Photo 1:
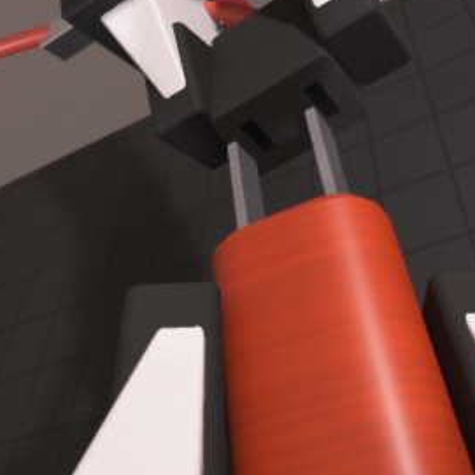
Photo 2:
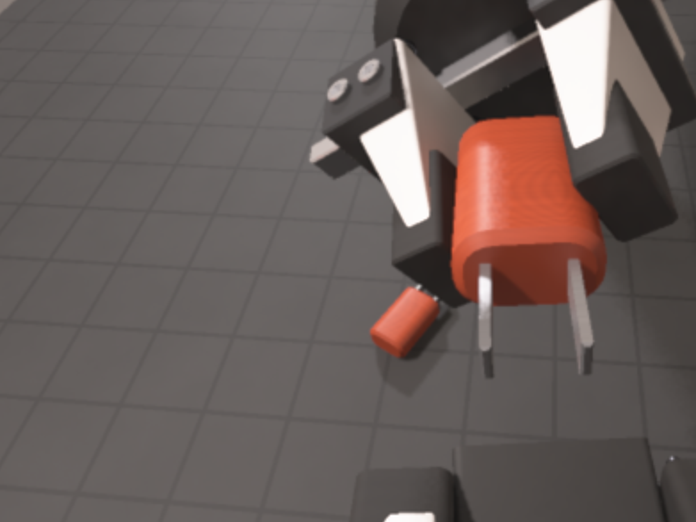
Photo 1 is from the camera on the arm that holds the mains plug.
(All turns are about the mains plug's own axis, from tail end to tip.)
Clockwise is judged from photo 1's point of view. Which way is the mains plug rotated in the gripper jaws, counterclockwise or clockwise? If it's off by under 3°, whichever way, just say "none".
Counterclockwise
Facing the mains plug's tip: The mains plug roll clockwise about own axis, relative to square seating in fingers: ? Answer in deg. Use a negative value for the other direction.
28
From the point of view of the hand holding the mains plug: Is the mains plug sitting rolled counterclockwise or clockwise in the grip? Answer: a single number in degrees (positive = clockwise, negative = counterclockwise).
-28
